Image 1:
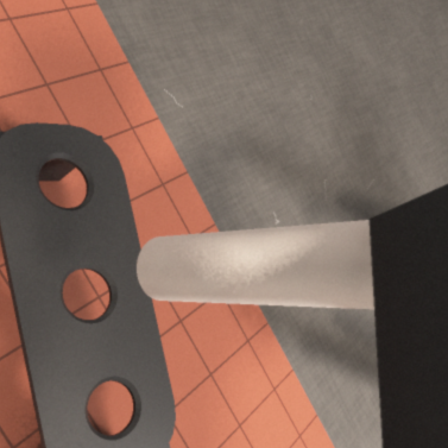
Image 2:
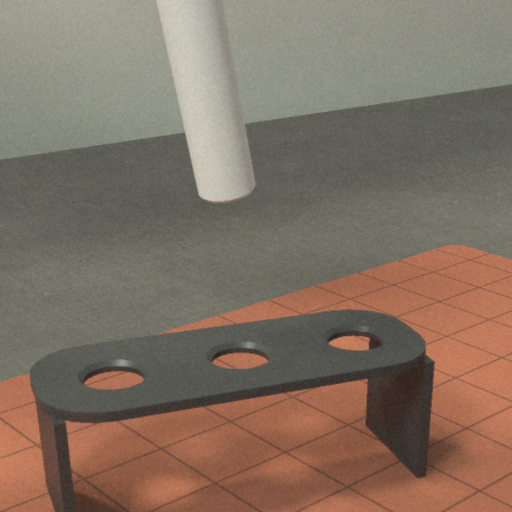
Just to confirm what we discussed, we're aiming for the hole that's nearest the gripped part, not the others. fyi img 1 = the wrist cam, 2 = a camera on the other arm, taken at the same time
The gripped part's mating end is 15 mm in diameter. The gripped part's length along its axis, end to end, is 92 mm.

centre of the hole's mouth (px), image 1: (89, 293)
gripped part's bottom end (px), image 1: (159, 268)
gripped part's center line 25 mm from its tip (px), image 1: (239, 267)
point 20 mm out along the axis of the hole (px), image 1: (121, 281)
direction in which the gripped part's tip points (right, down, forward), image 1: [-0.74, 0.01, 0.67]
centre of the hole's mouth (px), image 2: (240, 354)
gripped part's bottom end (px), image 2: (227, 191)
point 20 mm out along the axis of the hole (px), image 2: (238, 286)
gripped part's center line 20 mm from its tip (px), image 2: (212, 117)
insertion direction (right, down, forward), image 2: [-0.02, 0.89, 0.45]
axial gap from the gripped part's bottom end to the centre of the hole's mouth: 45.1 mm
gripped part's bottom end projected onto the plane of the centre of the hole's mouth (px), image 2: (231, 350)
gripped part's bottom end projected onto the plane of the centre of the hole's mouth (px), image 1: (78, 298)
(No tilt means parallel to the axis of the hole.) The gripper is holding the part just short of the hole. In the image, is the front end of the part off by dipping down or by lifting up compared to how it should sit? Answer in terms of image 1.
up
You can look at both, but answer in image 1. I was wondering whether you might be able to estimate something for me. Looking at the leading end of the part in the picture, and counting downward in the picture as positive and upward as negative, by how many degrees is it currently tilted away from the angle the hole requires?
-13°
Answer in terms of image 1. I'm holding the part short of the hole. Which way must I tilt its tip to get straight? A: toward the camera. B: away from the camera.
B
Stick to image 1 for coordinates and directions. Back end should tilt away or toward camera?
toward
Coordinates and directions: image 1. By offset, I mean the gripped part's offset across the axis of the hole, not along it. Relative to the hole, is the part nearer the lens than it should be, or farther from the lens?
Nearer
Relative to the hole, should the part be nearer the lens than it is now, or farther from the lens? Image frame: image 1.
Farther
